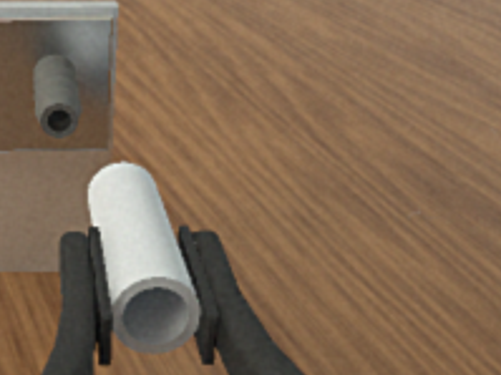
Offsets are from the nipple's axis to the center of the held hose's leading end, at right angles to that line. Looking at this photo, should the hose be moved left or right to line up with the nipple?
It should be moved left.
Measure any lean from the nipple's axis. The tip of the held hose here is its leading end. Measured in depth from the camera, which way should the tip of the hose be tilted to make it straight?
Toward the camera
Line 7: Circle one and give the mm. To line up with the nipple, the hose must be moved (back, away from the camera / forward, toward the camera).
Forward, toward the camera, 14 mm
